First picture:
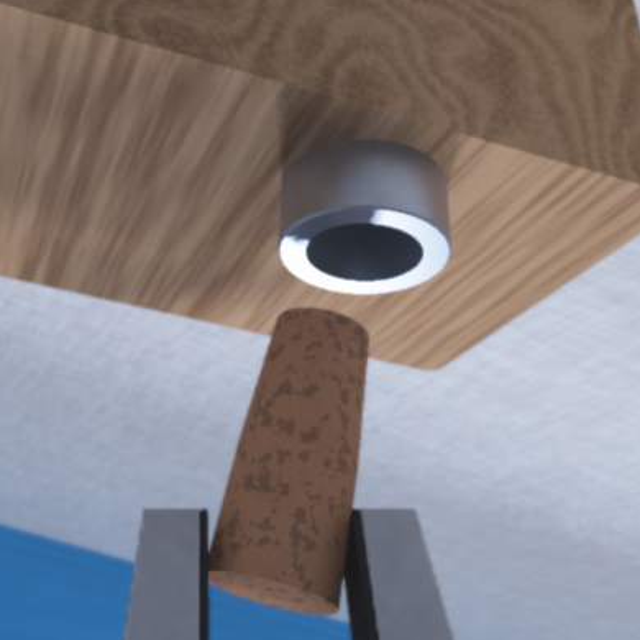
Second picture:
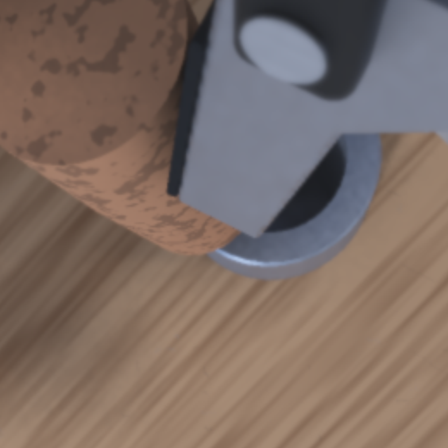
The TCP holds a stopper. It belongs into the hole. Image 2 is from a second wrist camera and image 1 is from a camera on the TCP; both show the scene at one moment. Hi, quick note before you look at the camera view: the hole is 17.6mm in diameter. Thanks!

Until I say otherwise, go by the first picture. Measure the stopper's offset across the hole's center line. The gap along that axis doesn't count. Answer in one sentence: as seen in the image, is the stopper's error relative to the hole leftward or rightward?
Its error is leftward.
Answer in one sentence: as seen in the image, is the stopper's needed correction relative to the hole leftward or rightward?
Its needed correction is rightward.
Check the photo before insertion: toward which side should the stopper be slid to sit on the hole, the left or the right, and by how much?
The right, 6.1 mm
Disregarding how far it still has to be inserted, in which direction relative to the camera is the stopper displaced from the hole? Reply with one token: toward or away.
away
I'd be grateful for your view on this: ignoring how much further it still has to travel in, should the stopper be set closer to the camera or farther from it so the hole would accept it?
closer
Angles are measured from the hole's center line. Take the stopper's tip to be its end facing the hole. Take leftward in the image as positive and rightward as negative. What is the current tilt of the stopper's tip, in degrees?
-9°
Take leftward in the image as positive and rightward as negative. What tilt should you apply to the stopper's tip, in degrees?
9°
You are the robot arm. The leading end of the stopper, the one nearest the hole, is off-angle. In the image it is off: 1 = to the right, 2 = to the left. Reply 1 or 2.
1
